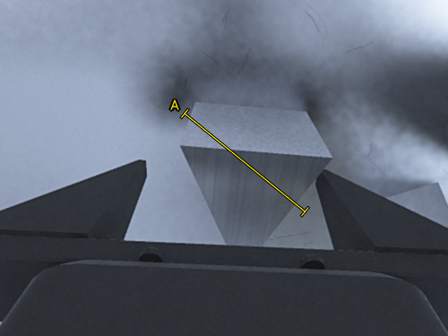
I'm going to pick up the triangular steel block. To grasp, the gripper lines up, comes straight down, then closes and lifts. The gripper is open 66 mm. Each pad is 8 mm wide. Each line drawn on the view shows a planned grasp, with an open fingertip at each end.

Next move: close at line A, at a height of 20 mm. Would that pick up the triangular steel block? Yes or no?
Yes
